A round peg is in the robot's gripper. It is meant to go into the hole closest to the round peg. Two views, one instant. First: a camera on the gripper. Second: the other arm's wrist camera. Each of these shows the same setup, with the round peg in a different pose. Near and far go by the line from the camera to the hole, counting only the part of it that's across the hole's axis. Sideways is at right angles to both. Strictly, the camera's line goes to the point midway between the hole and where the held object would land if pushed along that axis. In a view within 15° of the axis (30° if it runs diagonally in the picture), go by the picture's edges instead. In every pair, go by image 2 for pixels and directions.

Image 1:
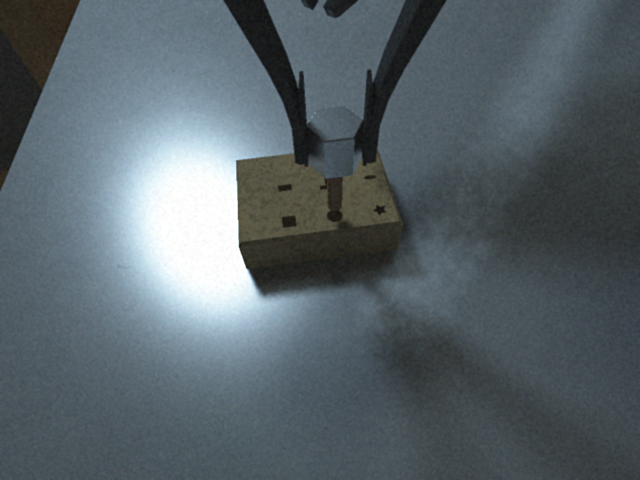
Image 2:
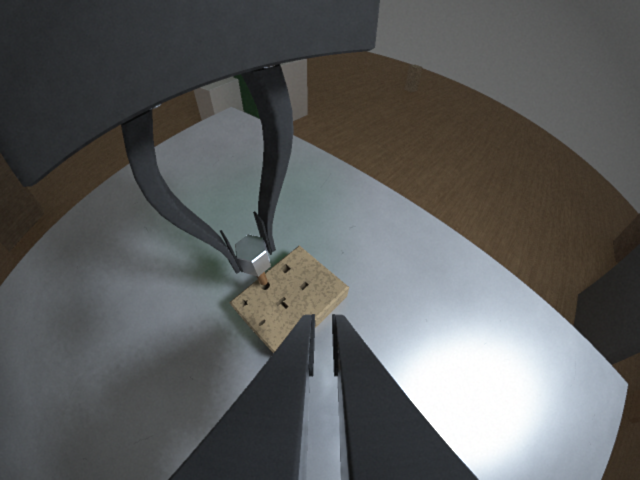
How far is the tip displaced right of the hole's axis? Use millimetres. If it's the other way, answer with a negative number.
0.0

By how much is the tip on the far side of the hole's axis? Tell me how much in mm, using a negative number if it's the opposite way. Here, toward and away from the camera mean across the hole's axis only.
0.0

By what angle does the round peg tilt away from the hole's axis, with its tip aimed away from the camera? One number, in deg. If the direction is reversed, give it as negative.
0.0

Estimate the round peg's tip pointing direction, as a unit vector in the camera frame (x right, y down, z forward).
[-0.02, 0.58, 0.81]

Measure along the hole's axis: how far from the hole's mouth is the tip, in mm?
7.2 mm

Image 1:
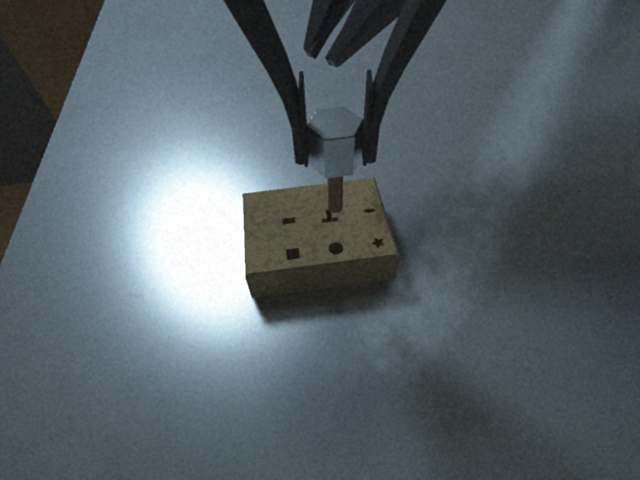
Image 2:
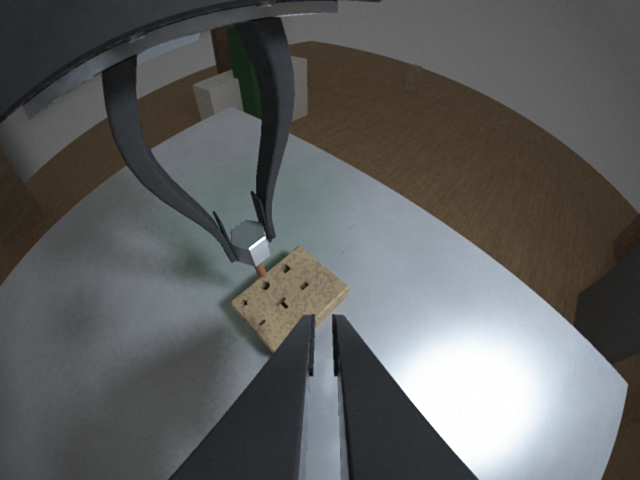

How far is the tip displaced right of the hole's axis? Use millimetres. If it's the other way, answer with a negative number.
1.0

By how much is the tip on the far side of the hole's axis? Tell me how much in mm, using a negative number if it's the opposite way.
-3.8

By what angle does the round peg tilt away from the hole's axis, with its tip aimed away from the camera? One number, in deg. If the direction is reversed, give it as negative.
0.5

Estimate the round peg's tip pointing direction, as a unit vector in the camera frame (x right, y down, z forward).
[-0.03, 0.58, 0.82]

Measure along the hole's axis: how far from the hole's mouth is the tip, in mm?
25.5 mm
